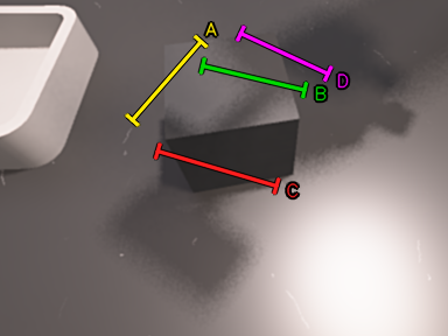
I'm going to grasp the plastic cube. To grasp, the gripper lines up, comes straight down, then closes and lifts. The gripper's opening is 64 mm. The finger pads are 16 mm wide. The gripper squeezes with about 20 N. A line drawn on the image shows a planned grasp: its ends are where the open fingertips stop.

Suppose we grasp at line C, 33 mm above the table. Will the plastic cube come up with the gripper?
No.
